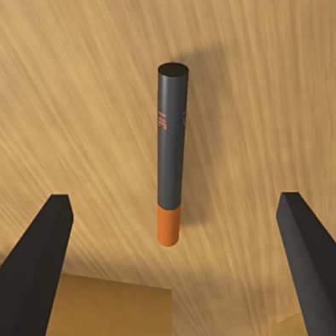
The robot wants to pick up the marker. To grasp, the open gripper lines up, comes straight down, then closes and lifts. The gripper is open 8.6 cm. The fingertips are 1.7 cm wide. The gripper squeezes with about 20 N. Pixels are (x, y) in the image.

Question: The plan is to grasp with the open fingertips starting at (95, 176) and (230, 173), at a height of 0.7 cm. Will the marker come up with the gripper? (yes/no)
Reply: yes
